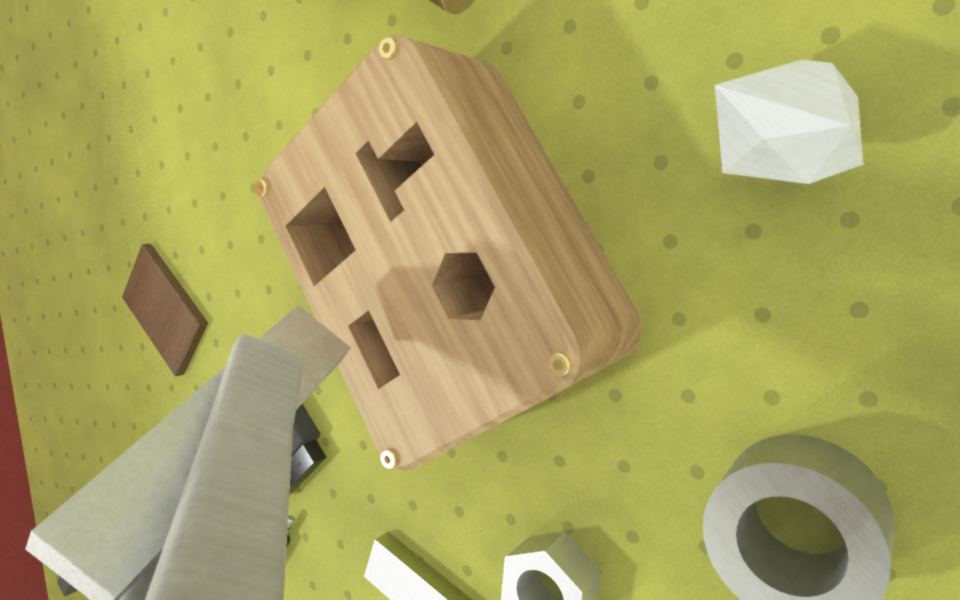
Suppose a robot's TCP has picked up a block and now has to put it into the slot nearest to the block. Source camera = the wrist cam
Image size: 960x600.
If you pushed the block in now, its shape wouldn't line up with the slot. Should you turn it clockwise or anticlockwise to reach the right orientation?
Turn it clockwise.
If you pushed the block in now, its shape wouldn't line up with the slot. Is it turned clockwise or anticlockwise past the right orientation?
It's turned anticlockwise past it.
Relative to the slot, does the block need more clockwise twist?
Yes.
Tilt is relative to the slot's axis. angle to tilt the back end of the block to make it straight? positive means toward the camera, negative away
-5°
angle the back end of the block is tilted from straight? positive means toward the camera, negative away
+5°
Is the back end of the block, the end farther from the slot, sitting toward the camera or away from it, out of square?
Toward the camera
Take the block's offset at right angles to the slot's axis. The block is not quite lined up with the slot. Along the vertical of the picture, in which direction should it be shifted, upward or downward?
Downward
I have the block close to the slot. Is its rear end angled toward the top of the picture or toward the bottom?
Bottom
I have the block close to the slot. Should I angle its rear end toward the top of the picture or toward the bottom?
Top
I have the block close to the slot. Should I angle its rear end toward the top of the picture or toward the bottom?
Top
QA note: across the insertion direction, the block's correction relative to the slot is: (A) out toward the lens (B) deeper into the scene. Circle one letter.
A
